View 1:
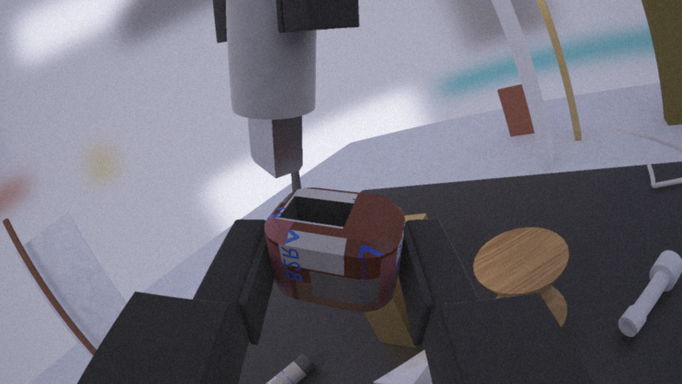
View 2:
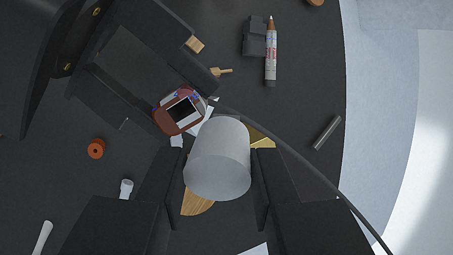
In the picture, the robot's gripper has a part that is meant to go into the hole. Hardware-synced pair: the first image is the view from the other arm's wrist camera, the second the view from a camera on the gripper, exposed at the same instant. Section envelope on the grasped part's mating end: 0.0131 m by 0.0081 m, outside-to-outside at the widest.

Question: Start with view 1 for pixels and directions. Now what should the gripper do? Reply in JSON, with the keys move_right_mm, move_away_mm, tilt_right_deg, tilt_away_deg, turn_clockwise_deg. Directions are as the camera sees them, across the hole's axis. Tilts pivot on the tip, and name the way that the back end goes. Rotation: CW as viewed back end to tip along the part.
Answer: {"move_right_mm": 8.2, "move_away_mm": -22.0, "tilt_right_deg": -3, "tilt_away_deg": 2, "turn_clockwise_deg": -34}
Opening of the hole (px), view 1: (317, 210)
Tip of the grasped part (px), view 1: (276, 166)
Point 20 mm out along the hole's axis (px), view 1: (310, 114)
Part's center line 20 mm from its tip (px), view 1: (272, 91)
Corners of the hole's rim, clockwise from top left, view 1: (294, 195), (354, 203), (343, 227), (278, 217)
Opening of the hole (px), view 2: (181, 110)
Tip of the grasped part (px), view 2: (226, 120)
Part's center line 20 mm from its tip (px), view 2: (223, 140)
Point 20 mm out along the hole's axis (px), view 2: (171, 127)
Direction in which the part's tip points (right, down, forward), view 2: [0.07, -0.45, 0.89]
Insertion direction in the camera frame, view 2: [0.01, -0.42, 0.91]
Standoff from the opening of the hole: 1 mm
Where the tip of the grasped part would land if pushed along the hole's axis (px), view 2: (226, 120)
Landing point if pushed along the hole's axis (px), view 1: (276, 168)
